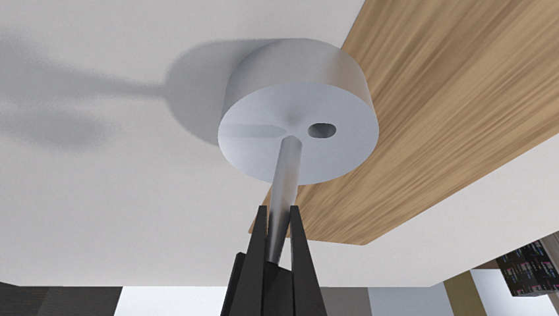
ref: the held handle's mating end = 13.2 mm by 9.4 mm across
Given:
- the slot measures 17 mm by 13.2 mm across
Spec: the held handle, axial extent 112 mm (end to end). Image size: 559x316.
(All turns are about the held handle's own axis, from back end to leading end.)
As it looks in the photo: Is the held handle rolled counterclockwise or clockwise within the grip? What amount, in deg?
31.1° clockwise

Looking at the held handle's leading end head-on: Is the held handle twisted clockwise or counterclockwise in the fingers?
counterclockwise

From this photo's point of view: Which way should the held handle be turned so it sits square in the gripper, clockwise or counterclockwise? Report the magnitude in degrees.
31.1° counterclockwise

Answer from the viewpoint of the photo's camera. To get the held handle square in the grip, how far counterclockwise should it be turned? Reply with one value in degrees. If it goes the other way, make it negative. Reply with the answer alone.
+31.1
